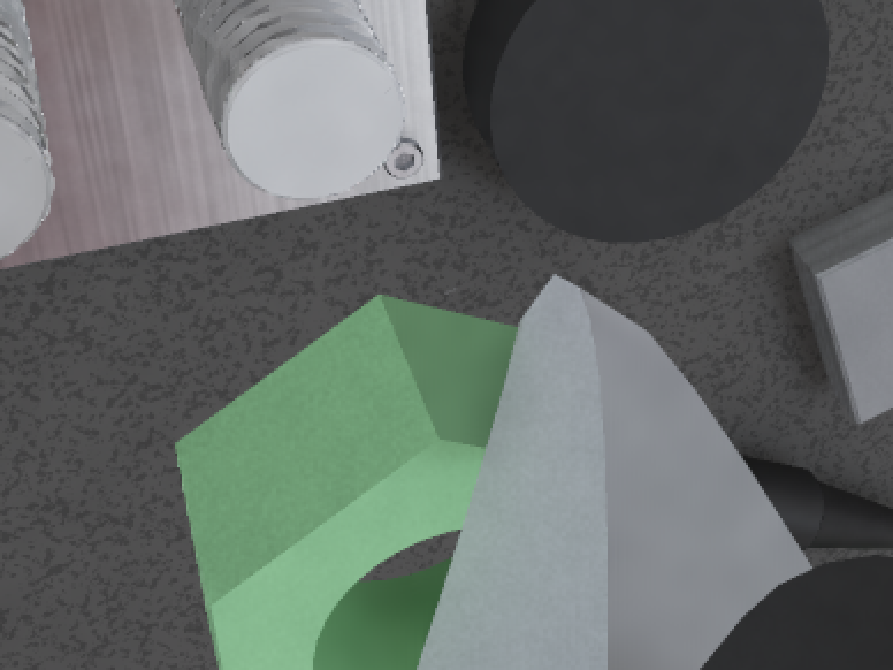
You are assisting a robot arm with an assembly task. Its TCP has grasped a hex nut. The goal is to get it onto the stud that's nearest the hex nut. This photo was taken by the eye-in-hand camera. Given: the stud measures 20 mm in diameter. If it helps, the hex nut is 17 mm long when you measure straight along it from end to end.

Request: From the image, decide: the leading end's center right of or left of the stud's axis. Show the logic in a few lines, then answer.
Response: Leading end at (398, 481), stud at (315, 123)
Gap along the axis ≈ 54.8 mm
Pushed straight on, it lands at (269, 135)
Its miss has a component of 47.4 px left
Scale that way ≈ 9.84 px/mm
Offset = 47.4 / 9.84 = 4.8 mm
Answer: Left
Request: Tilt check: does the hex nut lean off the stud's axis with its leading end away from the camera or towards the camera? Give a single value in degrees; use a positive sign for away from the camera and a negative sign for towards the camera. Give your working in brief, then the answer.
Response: If it were straight, the hex nut would be seen about 43° from end-on
It's seen about 43° from end-on
Its back end leans 43 - 43 = 0°
Answer: 0
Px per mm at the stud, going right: 9.8
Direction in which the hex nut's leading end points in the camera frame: [-0.35, -0.49, 0.80]
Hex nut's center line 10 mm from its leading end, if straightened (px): (430, 569)
